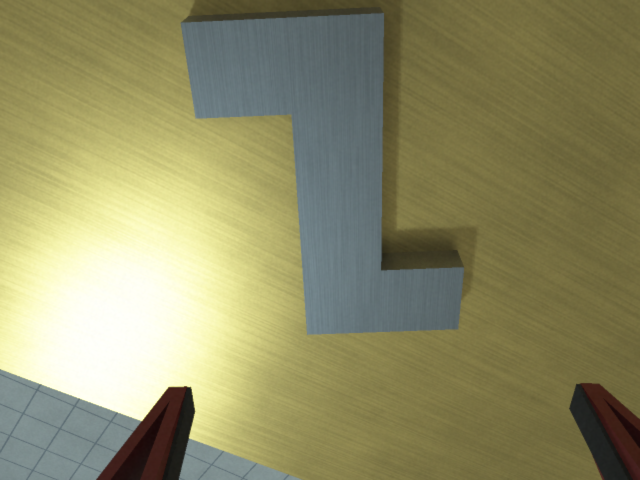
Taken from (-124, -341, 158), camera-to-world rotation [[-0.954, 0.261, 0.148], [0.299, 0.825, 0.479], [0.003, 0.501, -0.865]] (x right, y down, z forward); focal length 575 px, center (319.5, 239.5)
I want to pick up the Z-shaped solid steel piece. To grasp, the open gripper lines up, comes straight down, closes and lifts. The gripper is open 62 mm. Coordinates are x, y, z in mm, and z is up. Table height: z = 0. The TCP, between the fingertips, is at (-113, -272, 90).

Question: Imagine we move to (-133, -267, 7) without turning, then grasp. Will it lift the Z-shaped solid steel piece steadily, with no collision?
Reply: No

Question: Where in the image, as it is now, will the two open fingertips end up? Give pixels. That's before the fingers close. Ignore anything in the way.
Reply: (317, 181) and (533, 179)
